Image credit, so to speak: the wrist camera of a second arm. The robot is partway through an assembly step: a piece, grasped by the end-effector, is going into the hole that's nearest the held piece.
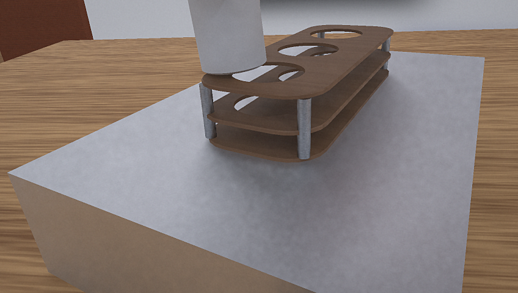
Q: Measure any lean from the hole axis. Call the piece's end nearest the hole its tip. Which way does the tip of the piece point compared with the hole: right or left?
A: Right
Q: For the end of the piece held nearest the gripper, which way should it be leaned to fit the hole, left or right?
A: right
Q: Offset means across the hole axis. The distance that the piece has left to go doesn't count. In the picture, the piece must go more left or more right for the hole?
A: More right
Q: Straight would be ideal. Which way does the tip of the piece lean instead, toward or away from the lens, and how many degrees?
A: Toward the lens, 2°
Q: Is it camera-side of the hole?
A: No.
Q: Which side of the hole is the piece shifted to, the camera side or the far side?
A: The far side, 4 mm.
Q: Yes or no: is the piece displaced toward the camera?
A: No
